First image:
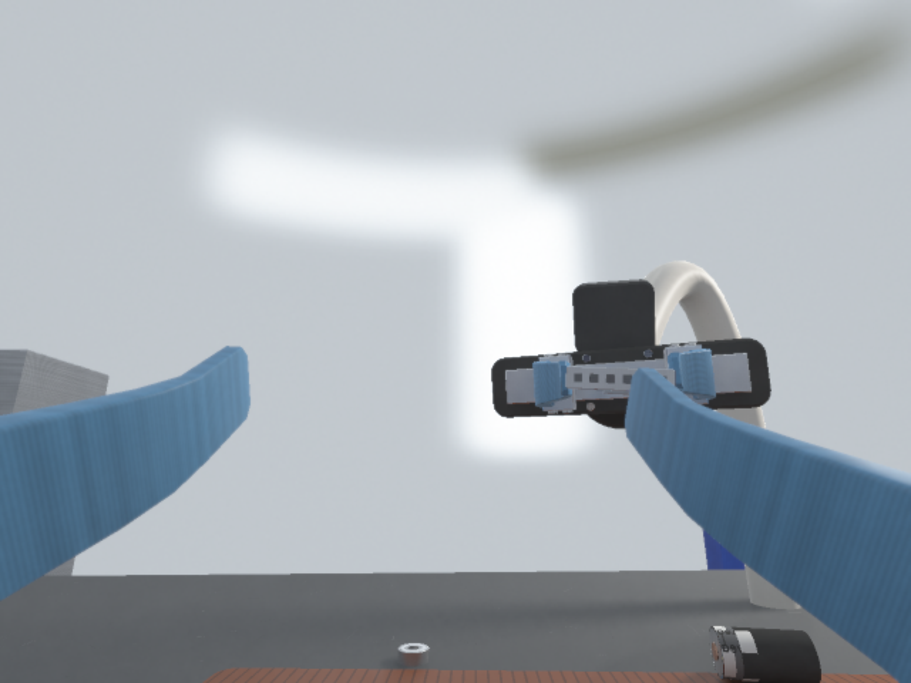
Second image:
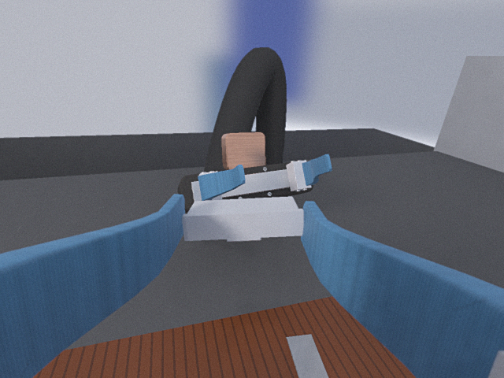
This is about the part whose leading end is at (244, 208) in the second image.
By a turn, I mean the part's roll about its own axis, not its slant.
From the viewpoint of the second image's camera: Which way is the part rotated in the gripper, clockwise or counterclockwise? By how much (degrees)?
6° counterclockwise
